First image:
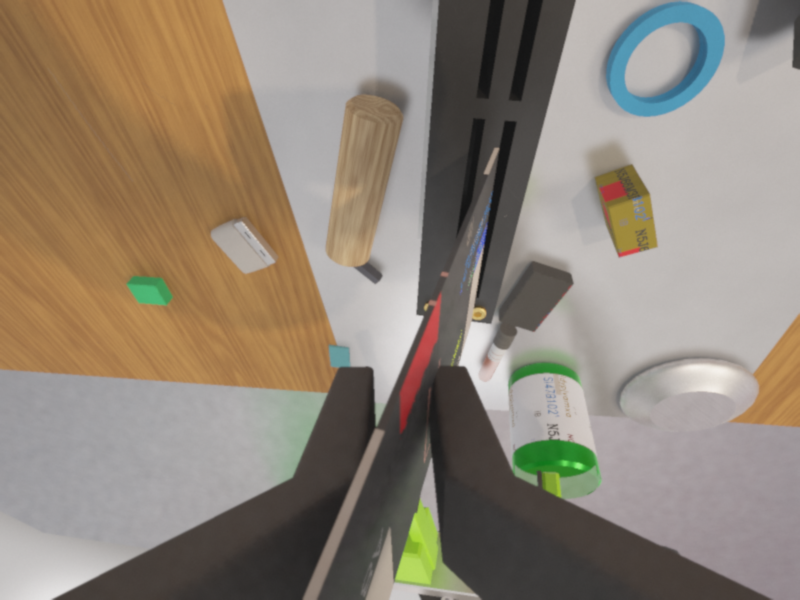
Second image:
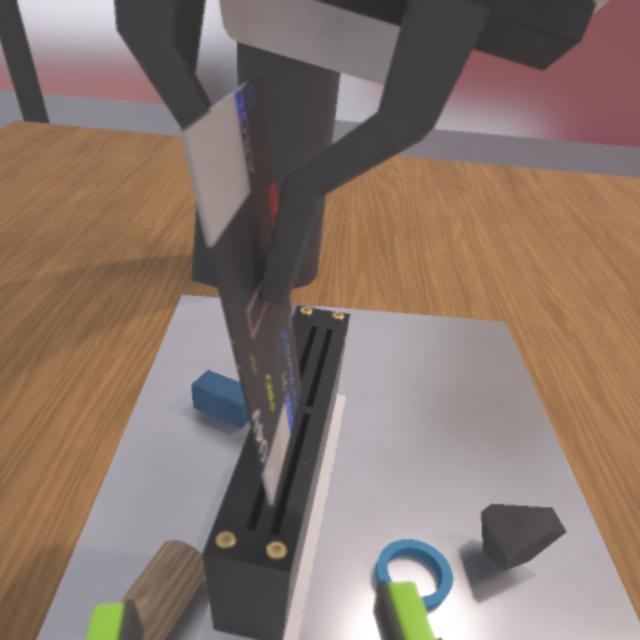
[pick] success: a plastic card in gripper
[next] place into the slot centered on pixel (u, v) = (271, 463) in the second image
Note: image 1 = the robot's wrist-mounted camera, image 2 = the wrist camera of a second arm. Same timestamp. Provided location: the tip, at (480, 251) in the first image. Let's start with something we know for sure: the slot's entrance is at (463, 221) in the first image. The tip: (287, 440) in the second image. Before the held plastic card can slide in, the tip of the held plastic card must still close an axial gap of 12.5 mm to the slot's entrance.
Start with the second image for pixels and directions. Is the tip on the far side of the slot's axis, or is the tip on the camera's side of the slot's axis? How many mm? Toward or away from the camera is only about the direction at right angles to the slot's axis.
1 mm to the camera's side
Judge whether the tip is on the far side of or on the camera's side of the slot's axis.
camera's side
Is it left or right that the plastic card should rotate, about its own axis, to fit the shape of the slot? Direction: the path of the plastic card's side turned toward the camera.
left
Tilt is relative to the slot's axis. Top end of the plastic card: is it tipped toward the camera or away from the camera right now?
away
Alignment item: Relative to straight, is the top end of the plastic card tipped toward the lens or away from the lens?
The top end is tipped 3° away from the lens.
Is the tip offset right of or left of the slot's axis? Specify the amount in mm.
5 mm right
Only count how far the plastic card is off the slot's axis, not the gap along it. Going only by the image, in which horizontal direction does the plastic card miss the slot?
Rightward
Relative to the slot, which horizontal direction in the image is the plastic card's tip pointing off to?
Right
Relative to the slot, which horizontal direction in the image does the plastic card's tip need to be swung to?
Left
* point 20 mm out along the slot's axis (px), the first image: (461, 266)
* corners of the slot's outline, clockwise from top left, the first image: (473, 118), (485, 119), (456, 295), (447, 294)
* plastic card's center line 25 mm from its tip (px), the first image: (459, 317)
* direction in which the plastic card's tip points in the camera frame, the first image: [0.32, -0.64, 0.70]
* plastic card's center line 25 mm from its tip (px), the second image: (275, 373)
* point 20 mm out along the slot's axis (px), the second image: (273, 418)
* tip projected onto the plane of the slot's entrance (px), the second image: (285, 466)
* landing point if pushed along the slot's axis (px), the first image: (480, 224)
